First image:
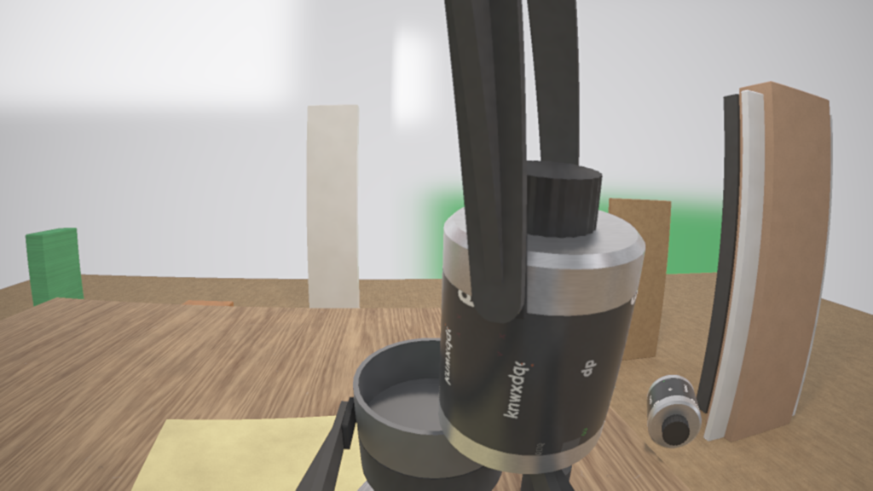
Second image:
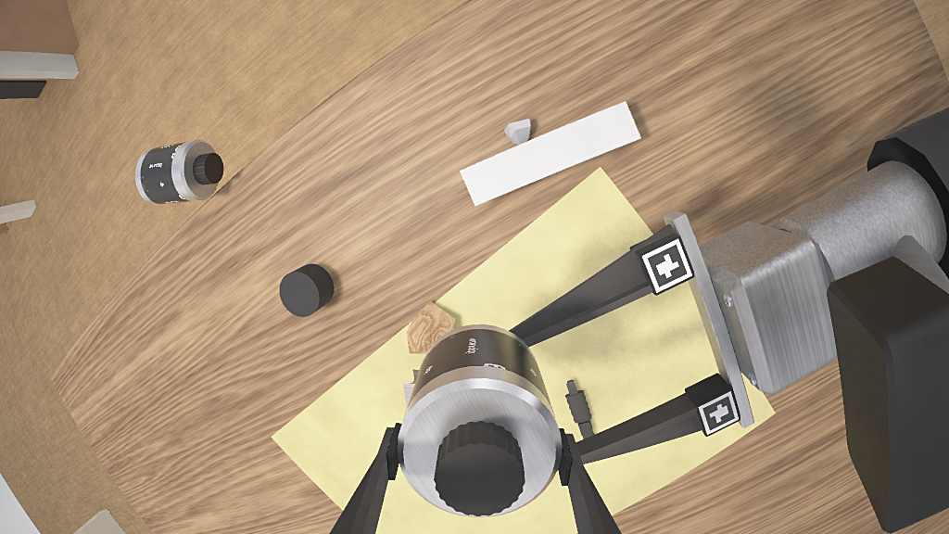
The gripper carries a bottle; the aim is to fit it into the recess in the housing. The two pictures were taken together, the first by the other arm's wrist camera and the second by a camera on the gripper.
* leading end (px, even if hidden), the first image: [520, 418]
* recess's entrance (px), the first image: [434, 379]
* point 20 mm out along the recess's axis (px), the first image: [435, 324]
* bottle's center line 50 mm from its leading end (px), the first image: [543, 250]
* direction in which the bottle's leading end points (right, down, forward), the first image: [-0.02, 0.94, 0.34]
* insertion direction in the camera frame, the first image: [-0.02, 0.94, 0.34]
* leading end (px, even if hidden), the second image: [479, 380]
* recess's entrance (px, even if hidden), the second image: [462, 447]
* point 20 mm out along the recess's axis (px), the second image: [460, 474]
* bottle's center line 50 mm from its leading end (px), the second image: [479, 445]
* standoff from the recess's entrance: 0.2 mm
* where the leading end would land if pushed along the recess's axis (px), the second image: [479, 380]
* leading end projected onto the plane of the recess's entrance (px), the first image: [520, 419]
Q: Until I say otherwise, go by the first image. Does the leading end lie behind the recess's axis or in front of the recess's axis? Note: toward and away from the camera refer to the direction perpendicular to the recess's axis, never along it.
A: in front
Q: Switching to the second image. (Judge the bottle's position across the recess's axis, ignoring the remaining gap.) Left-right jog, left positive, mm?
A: 5.8 mm
